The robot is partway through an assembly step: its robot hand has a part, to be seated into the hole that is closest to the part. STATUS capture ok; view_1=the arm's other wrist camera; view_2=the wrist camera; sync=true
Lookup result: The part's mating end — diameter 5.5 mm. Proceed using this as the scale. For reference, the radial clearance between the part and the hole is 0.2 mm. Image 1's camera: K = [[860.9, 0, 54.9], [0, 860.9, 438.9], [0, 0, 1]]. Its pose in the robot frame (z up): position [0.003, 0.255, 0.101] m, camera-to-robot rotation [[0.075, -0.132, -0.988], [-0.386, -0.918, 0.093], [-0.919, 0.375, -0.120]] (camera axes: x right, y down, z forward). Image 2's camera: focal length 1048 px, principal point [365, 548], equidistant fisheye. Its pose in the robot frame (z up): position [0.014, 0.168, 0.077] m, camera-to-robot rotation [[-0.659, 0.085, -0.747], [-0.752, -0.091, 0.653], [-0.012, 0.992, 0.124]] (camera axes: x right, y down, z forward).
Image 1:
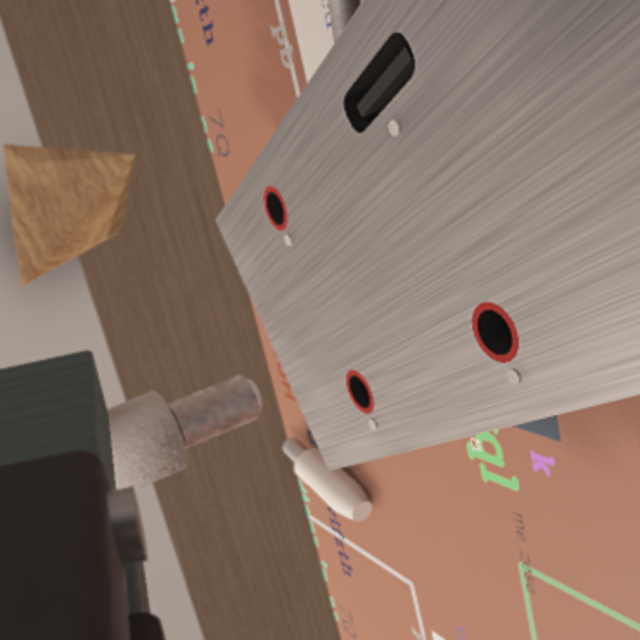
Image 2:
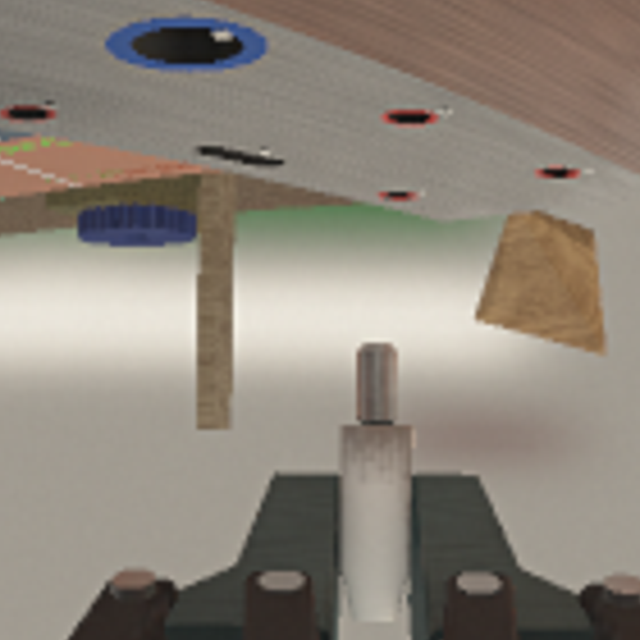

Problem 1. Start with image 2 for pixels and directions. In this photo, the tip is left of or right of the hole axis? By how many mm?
left, 4 mm
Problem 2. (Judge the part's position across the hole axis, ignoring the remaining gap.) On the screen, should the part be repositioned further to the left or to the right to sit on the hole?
It should be repositioned further to the right.
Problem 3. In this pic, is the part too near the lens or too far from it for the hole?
Too far
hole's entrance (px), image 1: [494, 332]
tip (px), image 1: [253, 394]
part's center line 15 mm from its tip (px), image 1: [136, 443]
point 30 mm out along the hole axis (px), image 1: [274, 424]
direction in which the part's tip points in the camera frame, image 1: [0.92, -0.37, 0.12]
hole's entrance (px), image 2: [409, 117]
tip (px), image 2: [377, 344]
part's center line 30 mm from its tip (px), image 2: [375, 565]
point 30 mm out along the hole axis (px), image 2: [407, 334]
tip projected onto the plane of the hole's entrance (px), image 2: [380, 120]
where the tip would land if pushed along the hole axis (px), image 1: [485, 298]
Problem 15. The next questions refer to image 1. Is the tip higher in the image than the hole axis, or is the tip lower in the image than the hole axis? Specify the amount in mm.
higher, 4 mm
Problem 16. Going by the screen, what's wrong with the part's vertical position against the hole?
It's high
